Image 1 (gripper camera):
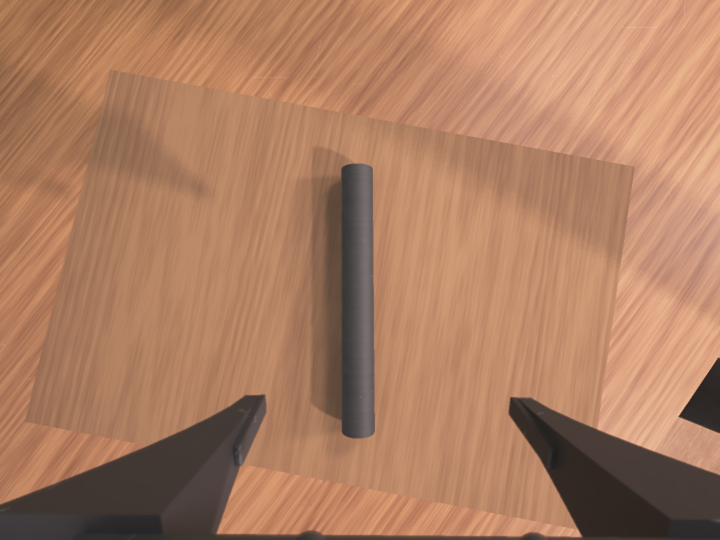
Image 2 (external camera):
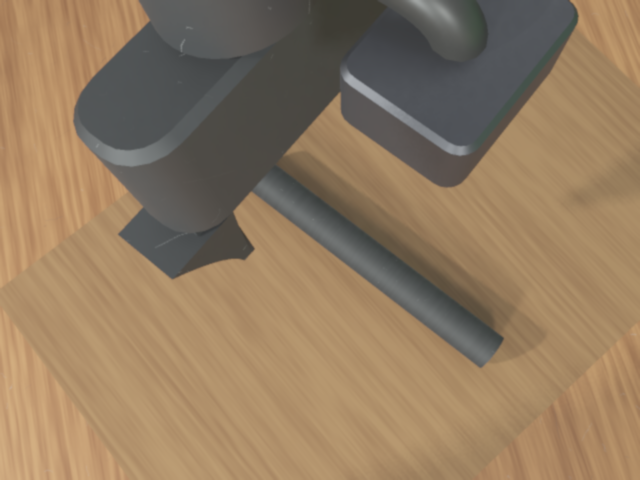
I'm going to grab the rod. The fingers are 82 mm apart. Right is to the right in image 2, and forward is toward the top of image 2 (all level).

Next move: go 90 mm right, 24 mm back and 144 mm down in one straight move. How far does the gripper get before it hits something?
About 137 mm
